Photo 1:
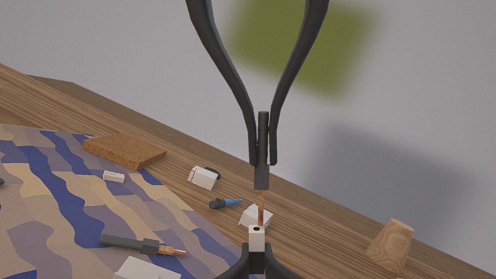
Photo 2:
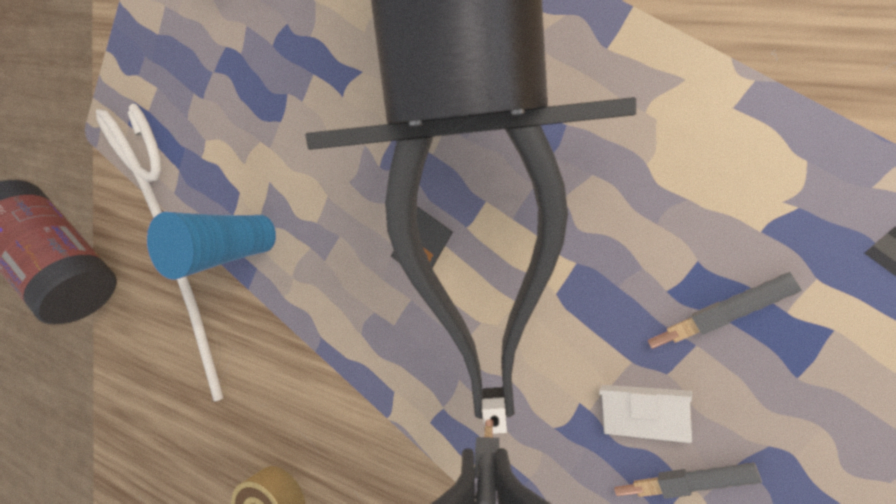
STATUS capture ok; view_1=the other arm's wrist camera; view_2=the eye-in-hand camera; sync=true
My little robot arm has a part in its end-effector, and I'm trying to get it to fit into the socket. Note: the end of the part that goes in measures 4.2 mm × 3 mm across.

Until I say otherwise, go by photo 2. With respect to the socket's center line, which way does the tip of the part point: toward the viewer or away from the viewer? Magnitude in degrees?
1° away

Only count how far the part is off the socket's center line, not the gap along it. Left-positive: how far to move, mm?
-2.1 mm

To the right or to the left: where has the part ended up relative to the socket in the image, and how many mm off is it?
To the left, 2.1 mm
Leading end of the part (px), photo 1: [260, 224]
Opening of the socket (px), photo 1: [256, 228]
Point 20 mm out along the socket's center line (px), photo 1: [256, 193]
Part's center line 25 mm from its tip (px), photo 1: [261, 180]
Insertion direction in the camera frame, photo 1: [0.00, 0.99, 0.17]
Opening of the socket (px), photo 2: [494, 421]
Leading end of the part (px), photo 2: [489, 424]
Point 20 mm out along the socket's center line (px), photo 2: [495, 445]
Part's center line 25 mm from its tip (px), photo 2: [487, 454]
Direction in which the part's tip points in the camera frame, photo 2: [0.09, -0.07, 0.99]
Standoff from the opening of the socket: 2.3 mm
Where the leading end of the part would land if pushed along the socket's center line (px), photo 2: [489, 421]
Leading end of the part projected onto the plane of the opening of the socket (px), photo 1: [260, 228]

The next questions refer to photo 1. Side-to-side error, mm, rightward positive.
2.1 mm
